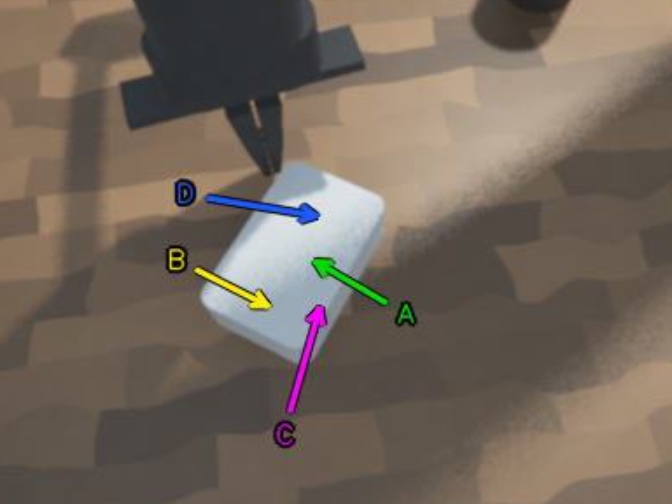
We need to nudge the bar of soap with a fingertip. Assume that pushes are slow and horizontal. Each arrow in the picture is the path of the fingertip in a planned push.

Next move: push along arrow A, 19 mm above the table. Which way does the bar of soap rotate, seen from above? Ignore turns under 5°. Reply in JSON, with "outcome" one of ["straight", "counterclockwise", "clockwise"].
{"outcome": "straight"}
